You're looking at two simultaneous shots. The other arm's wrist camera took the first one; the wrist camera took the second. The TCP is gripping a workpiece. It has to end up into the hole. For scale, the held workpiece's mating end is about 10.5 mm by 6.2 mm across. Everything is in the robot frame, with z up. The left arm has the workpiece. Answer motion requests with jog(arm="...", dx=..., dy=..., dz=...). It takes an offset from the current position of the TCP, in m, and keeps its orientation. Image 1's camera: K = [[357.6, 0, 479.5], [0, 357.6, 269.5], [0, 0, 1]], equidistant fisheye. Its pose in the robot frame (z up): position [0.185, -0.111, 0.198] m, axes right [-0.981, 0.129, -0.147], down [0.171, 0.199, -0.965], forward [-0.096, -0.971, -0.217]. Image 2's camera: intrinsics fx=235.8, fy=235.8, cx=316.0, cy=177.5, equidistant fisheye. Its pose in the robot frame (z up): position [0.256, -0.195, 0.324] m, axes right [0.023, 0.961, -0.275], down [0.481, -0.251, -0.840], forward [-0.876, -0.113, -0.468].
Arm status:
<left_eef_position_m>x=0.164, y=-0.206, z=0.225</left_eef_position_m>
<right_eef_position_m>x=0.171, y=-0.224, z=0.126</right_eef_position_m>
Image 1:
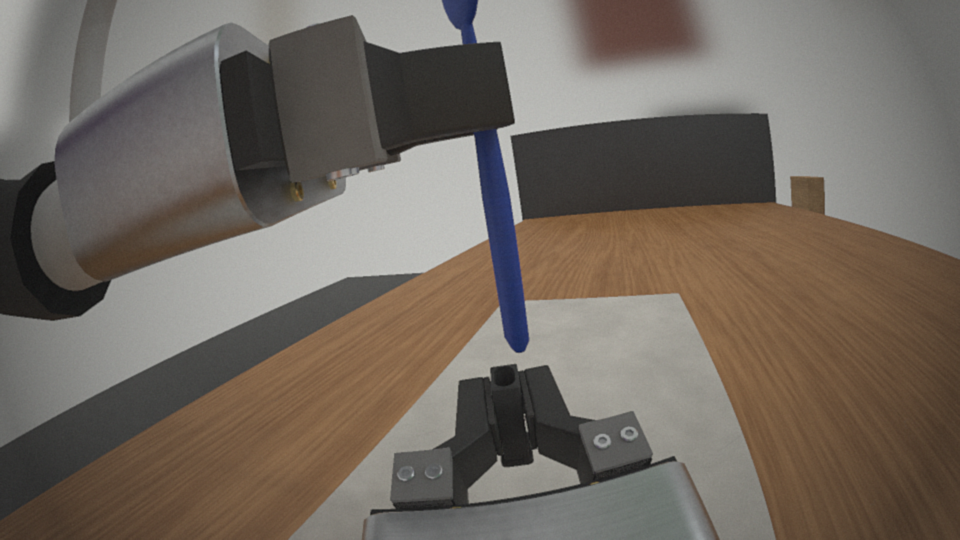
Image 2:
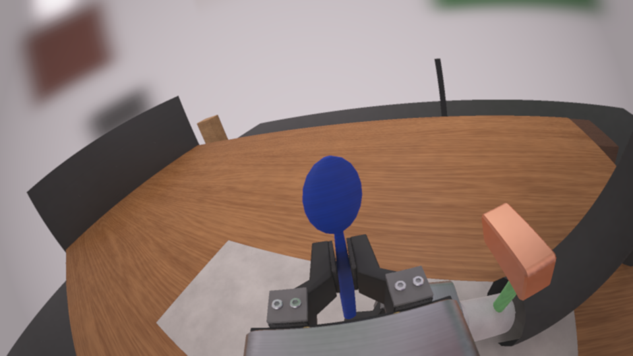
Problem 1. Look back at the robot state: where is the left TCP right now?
x=0.164, y=-0.206, z=0.225
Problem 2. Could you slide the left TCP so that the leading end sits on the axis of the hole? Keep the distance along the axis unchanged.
jog(arm="left", dx=0.006, dy=0.000, dz=0.000)
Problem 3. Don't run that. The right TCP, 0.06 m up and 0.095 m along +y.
jog(arm="right", dx=0.000, dy=0.095, dz=0.060)
